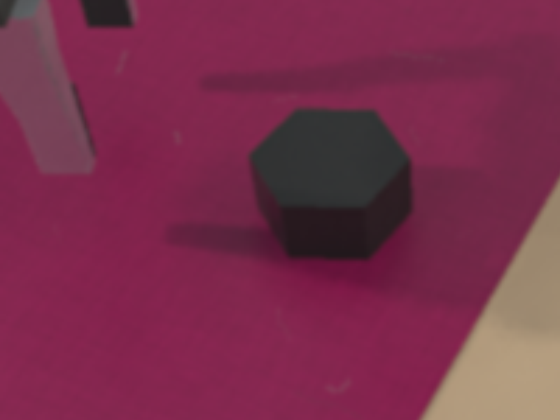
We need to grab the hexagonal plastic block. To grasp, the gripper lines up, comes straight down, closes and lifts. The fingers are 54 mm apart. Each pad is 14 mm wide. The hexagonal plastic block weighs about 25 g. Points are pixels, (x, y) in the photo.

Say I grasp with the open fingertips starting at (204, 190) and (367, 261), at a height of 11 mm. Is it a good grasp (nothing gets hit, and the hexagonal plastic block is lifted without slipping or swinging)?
No.
